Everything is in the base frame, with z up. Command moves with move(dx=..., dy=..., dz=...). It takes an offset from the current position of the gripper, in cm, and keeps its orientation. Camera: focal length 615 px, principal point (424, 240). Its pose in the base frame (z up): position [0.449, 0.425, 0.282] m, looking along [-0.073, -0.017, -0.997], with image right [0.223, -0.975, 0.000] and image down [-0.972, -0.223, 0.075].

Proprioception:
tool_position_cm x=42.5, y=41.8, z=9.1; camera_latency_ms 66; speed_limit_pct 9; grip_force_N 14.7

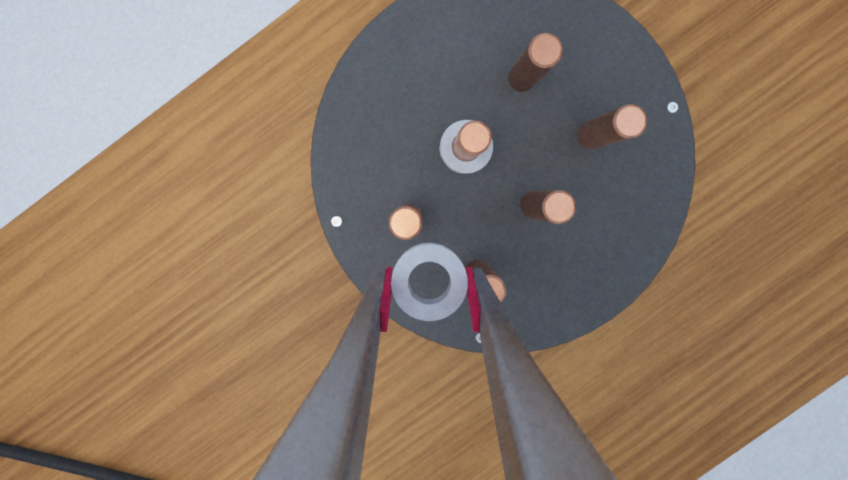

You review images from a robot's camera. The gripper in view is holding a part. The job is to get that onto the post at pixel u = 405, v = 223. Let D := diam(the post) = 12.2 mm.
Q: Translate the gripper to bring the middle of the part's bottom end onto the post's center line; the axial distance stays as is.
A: move(dx=1.4, dy=1.2, dz=0.0)

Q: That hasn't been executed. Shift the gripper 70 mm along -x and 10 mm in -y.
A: move(dx=-7.0, dy=-1.0, dz=0.0)
